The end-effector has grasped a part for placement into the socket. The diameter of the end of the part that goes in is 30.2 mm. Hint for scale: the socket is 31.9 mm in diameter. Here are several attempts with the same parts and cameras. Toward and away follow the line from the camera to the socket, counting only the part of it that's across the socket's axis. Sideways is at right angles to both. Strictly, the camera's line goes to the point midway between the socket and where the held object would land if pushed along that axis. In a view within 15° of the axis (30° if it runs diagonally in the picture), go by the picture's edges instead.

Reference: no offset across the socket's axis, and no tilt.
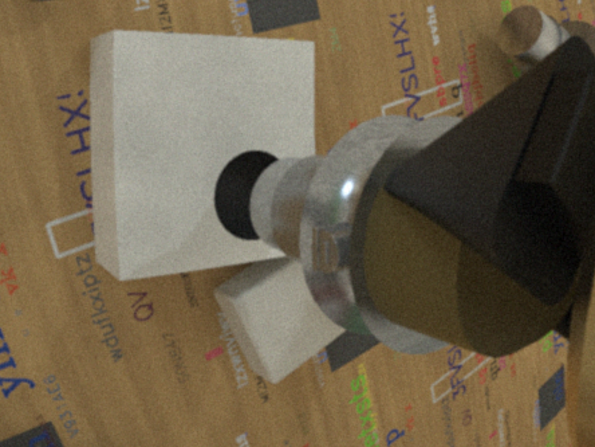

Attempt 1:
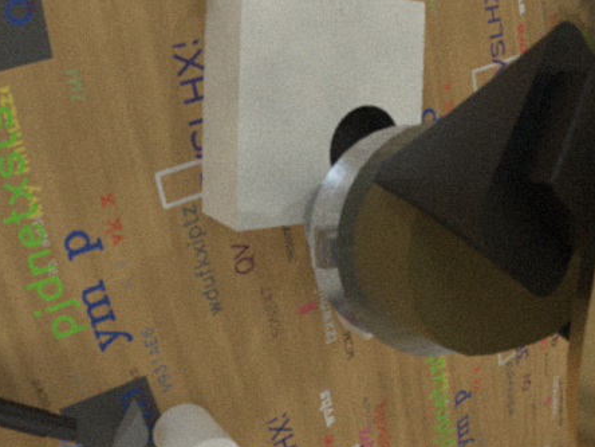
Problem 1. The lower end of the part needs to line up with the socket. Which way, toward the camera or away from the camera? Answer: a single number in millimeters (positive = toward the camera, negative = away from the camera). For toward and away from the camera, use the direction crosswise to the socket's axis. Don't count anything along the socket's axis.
-7
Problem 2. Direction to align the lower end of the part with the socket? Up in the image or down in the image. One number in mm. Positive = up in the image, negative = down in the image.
25
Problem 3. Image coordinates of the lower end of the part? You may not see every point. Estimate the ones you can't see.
(344, 219)
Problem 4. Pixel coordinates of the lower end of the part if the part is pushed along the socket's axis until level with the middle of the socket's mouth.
(333, 215)
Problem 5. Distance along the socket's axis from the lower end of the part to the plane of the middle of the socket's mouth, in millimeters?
7 mm

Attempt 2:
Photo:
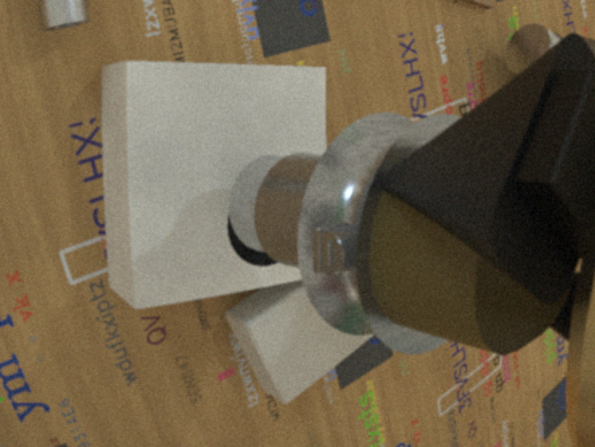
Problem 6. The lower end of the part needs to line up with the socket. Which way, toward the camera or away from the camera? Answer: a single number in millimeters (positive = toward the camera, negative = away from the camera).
-15
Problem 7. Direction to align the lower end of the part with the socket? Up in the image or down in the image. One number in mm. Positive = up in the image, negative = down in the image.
-6
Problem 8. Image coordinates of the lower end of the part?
(266, 202)
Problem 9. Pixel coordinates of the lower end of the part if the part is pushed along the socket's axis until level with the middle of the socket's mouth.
(235, 194)
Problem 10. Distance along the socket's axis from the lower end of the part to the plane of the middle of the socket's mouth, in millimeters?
20 mm

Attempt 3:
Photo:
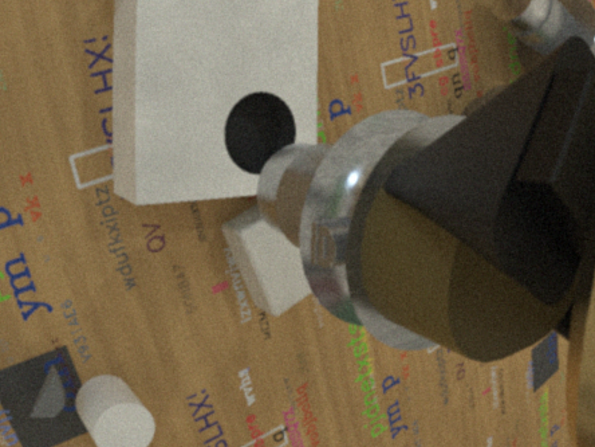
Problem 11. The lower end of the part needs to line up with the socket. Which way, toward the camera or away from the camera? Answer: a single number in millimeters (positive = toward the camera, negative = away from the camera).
-7
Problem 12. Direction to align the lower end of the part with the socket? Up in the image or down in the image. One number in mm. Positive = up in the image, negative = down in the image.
17
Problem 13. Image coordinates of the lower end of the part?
(295, 189)
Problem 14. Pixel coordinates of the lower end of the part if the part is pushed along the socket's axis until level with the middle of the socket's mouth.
(237, 174)
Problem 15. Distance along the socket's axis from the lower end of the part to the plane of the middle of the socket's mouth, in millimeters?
39 mm

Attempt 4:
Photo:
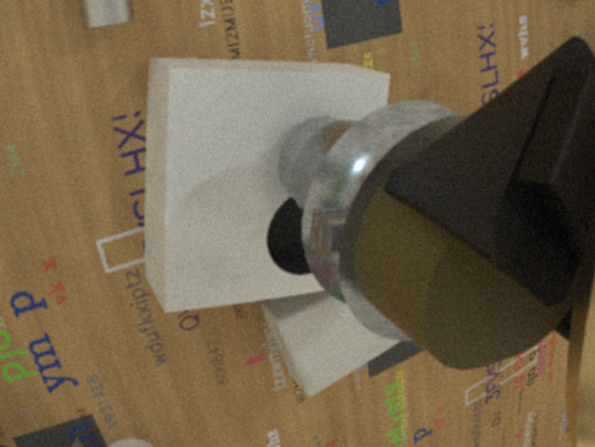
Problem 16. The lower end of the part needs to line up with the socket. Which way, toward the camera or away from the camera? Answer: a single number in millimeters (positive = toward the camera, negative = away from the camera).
-15
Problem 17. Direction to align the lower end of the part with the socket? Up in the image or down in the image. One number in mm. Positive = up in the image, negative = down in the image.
-22
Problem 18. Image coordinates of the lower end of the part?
(318, 159)
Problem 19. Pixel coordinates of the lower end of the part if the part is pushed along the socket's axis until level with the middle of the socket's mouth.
(314, 157)
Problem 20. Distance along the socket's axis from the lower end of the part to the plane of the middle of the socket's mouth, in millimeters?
3 mm

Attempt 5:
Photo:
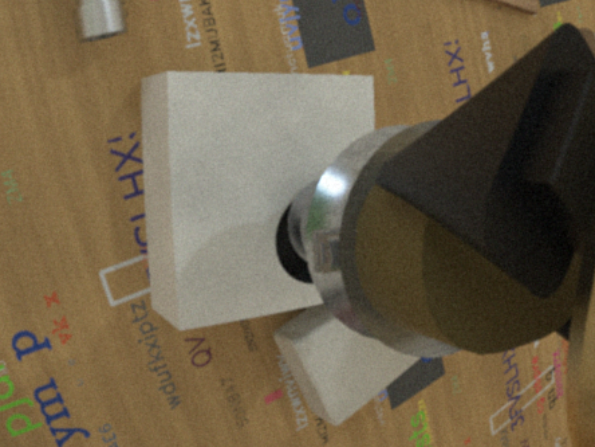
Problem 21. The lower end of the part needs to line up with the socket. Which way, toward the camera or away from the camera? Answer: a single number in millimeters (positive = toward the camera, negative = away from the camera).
1
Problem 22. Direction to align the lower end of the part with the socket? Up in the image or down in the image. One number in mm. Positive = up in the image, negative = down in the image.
-6
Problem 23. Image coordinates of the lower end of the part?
(328, 222)
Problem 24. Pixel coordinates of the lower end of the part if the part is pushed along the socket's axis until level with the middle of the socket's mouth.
(322, 220)
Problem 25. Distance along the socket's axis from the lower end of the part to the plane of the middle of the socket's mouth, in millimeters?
4 mm

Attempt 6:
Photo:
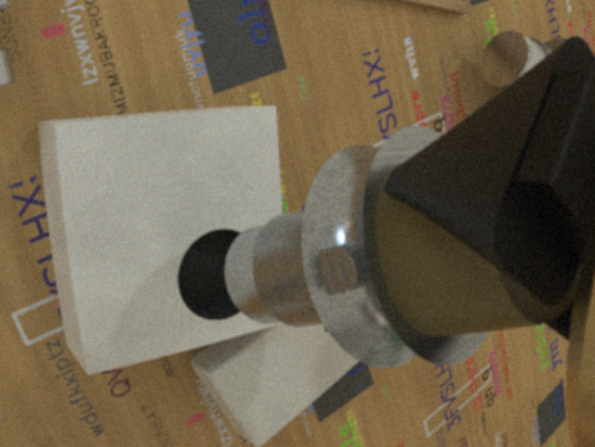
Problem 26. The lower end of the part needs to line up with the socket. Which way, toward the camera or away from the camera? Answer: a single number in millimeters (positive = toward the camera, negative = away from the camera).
0
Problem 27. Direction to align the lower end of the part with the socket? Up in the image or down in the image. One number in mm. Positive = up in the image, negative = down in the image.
-6
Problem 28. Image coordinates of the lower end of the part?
(261, 275)
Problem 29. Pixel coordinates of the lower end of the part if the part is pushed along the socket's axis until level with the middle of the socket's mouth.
(229, 260)
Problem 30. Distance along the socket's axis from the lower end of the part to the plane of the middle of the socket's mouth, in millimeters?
21 mm

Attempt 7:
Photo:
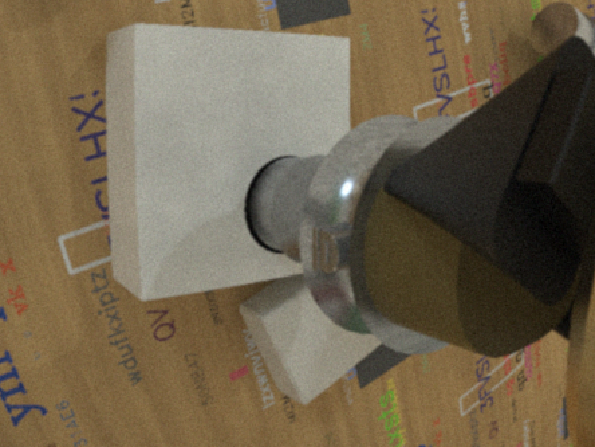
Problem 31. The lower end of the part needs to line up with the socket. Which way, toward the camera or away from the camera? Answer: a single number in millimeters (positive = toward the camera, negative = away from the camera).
0
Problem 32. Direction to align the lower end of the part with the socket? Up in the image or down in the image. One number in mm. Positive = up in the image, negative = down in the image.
-1
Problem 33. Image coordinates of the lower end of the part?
(288, 203)
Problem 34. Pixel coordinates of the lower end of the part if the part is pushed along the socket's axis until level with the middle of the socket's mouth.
(288, 203)
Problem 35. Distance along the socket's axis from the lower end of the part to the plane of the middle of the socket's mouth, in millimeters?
0 mm
